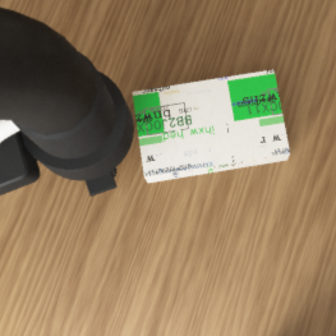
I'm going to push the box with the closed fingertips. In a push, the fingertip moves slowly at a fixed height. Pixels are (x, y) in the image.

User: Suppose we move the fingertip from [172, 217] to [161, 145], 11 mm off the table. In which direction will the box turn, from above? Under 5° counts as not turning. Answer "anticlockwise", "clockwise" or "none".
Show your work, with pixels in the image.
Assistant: In the image, it goes mostly up.
The center of mass is at [210, 126].
The push's line passes left of the center of mass.
Pushing up, left of the center of mass, turns it clockwise.
Answer: clockwise
